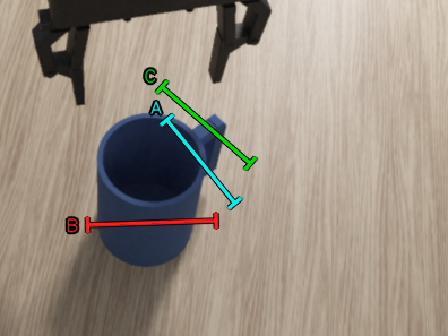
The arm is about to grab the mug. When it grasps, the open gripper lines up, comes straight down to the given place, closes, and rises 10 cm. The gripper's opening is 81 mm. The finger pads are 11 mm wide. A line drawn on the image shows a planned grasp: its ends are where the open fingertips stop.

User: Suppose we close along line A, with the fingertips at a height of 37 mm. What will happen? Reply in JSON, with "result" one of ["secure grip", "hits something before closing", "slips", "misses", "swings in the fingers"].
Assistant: {"result": "secure grip"}
